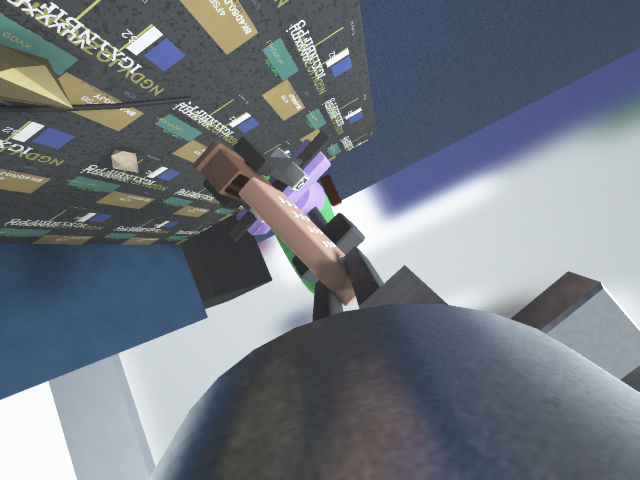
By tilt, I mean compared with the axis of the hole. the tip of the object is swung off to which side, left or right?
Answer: left

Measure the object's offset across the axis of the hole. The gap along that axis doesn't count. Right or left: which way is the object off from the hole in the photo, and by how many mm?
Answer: Right, 5 mm

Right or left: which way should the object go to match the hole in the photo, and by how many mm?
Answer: Left, 5 mm
